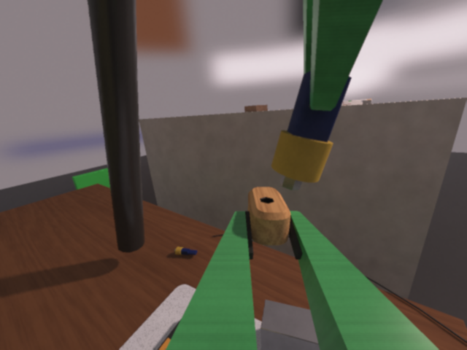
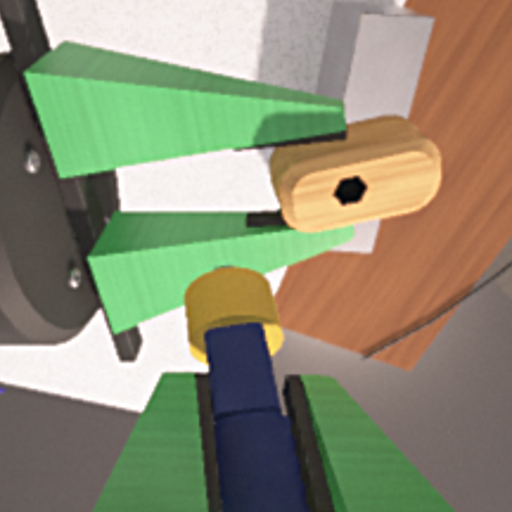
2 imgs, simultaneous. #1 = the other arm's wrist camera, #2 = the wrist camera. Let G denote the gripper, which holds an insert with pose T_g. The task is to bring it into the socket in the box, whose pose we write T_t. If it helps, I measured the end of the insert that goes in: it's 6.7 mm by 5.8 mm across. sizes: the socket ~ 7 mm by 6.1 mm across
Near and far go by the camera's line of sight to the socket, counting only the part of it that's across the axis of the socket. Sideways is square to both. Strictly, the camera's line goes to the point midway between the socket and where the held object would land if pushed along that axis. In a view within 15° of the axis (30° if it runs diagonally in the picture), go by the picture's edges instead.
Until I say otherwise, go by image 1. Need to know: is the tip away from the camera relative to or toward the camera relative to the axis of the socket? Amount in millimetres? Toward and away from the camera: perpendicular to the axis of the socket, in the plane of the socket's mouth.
Toward, 29 mm

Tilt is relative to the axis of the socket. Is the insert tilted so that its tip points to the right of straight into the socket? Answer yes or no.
no

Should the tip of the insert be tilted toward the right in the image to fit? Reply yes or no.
yes

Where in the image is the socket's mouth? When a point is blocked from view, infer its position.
[266, 200]

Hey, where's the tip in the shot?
[289, 186]

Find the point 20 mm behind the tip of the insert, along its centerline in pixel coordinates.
[309, 124]

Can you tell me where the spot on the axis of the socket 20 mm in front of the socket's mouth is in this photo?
[269, 162]

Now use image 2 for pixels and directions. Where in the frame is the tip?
[224, 275]

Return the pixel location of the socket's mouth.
[350, 190]

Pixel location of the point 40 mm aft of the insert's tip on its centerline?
[256, 469]

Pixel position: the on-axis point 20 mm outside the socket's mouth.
[381, 238]

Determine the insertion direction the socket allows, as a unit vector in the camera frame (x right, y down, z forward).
[-0.02, -0.53, 0.85]

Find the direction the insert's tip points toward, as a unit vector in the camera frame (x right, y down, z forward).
[-0.03, -0.68, 0.73]

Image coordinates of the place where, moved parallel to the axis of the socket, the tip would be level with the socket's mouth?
[213, 224]

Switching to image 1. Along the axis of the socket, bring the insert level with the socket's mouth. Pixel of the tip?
[284, 237]

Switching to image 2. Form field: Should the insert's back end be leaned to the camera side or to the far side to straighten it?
The back end should be leaned 11° to the camera side.
